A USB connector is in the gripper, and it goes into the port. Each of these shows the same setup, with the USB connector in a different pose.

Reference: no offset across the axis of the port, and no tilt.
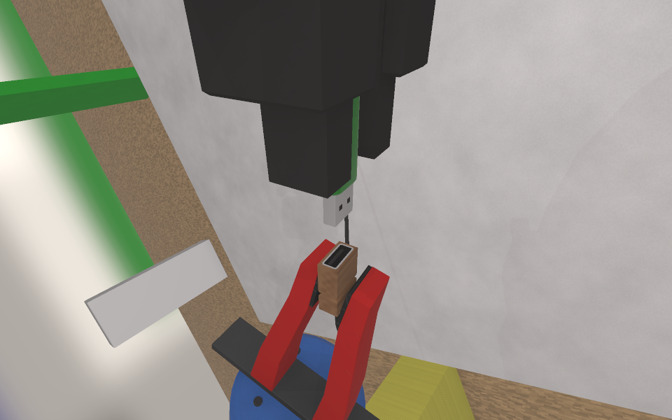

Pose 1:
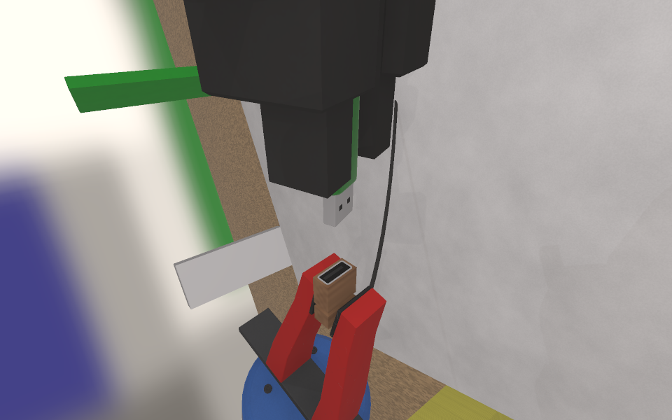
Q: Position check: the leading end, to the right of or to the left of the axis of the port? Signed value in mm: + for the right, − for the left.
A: 1.1

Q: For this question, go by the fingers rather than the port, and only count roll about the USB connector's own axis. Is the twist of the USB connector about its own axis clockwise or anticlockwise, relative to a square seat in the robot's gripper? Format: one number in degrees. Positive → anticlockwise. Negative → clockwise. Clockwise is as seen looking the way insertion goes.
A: 0

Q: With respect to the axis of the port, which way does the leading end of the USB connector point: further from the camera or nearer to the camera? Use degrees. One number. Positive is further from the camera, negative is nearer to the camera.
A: 0
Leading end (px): [338, 216]
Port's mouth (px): [335, 272]
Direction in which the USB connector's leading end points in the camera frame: [0.00, 0.85, 0.52]

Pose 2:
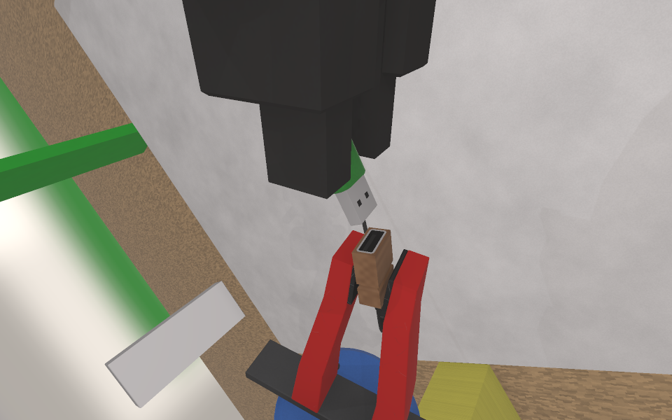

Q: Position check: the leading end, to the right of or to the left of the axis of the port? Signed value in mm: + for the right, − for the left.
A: -1.4

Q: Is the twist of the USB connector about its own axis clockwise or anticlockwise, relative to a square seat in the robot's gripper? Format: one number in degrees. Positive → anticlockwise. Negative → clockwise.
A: -1

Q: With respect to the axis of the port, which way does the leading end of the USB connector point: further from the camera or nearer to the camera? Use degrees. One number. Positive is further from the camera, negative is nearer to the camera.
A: -7
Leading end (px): [364, 215]
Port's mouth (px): [371, 240]
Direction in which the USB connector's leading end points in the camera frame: [0.42, 0.85, 0.31]

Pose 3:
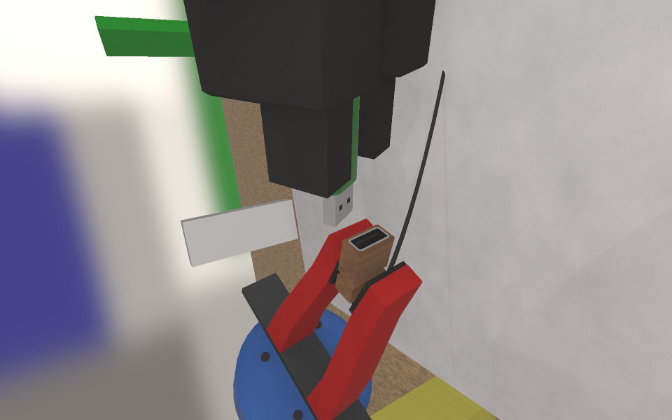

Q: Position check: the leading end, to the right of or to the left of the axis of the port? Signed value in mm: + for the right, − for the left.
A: -11.0

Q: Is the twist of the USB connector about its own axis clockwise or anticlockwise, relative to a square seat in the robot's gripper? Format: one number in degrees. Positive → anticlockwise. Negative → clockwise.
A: 0

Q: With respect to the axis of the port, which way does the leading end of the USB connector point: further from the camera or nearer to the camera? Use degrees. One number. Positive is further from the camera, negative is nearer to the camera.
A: -3
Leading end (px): [338, 216]
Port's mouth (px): [369, 238]
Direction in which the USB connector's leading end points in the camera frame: [0.00, 0.85, 0.52]

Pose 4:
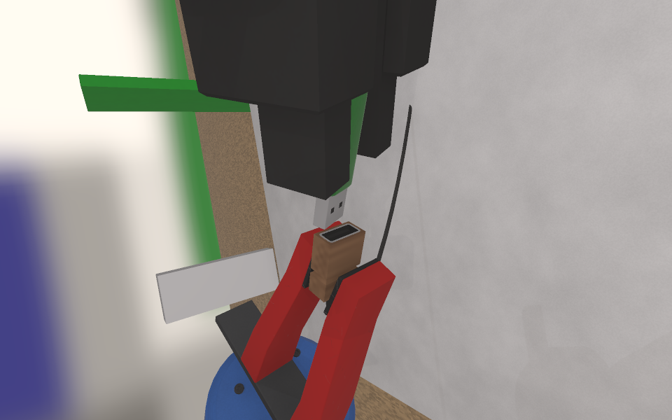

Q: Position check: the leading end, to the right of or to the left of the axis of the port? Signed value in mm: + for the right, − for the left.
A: -4.3

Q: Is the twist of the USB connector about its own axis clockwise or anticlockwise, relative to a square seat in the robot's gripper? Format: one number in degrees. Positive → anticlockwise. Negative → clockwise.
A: 0

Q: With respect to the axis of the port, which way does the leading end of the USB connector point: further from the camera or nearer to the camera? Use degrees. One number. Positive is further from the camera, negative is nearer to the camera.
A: 2
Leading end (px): [328, 220]
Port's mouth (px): [340, 232]
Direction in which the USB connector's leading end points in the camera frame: [-0.14, 0.87, 0.47]

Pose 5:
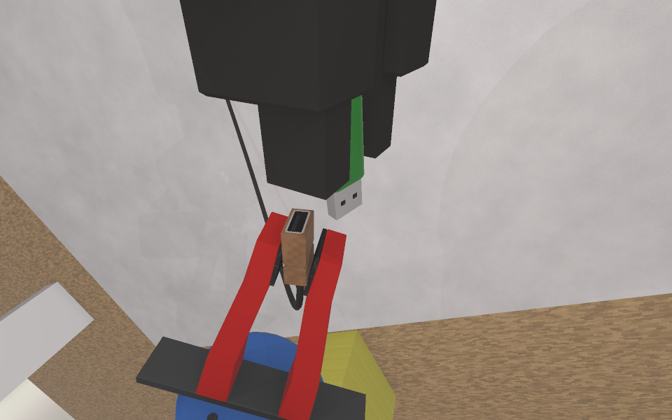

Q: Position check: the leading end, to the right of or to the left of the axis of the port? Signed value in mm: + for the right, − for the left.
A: 16.0

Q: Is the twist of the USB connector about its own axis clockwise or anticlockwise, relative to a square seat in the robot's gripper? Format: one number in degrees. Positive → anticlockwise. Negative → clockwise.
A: -19

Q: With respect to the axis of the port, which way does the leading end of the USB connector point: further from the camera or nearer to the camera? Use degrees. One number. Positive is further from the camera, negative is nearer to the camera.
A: 7
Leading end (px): [345, 209]
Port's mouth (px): [298, 221]
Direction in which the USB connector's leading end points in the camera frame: [0.08, 0.77, 0.63]

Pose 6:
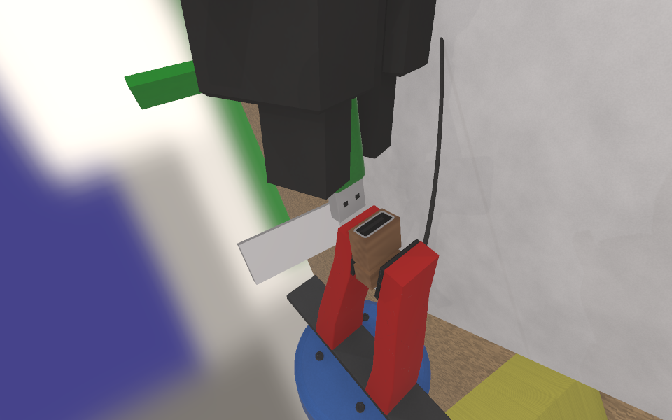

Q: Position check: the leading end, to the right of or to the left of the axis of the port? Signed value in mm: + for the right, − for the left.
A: -7.7

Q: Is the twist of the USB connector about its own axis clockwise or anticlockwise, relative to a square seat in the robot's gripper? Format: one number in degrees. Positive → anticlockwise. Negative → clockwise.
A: -19

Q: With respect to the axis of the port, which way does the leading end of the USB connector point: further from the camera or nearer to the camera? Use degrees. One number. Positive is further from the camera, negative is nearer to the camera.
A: 0
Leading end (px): [349, 211]
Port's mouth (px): [374, 223]
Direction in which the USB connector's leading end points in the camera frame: [0.15, 0.80, 0.58]

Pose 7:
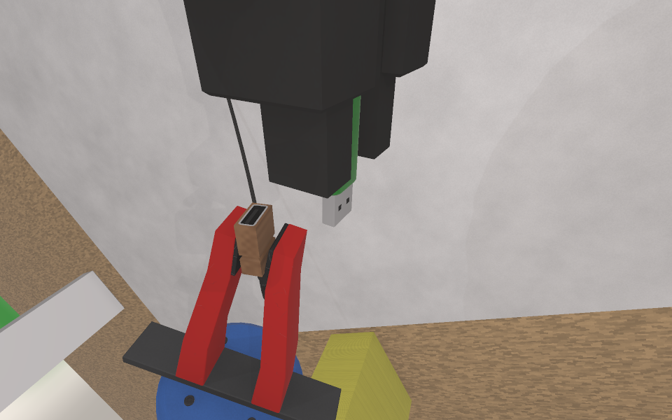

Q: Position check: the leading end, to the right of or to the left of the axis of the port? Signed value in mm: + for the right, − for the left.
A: 28.4

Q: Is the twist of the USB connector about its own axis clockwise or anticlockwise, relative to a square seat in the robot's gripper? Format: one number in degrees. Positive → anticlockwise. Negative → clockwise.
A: 0

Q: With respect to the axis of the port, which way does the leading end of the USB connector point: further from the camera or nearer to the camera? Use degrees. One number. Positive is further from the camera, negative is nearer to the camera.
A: 0
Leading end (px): [337, 216]
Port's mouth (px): [253, 214]
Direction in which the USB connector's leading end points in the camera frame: [-0.02, 0.85, 0.53]
